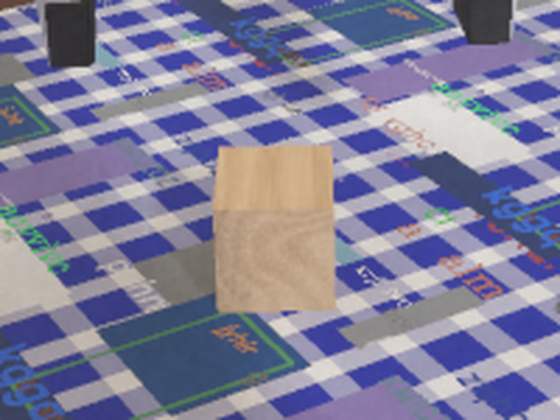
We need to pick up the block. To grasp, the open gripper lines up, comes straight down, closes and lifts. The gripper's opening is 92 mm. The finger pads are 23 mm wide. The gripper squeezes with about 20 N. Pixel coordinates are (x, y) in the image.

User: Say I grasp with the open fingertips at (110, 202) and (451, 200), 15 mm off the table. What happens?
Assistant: It's held firmly, and lifts cleanly.
